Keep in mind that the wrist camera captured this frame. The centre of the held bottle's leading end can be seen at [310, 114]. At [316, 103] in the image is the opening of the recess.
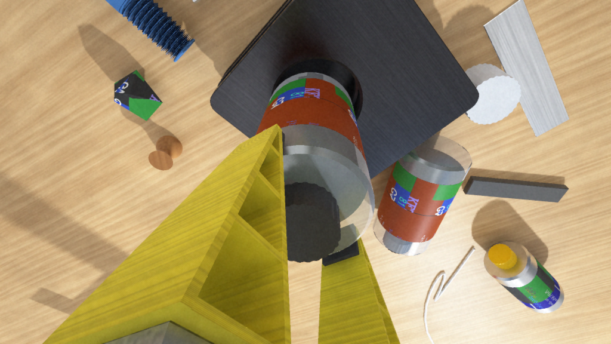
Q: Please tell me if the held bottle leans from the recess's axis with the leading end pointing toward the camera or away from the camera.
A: away
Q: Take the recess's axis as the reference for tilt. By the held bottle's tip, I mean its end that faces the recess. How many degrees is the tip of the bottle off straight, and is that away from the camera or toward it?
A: 5°, away from the camera
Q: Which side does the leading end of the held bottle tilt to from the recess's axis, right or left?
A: right
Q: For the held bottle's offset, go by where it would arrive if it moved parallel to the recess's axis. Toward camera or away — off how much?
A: 4.4 mm away from the camera.
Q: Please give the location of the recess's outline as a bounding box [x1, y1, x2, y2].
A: [273, 60, 360, 140]
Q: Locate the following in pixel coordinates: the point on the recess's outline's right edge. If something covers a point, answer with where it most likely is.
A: [360, 100]
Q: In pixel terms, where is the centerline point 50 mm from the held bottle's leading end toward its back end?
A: [307, 154]
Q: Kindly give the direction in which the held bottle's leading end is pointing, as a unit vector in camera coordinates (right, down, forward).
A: [0.04, -0.53, 0.85]
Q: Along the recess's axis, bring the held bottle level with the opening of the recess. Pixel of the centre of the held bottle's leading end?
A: [310, 110]
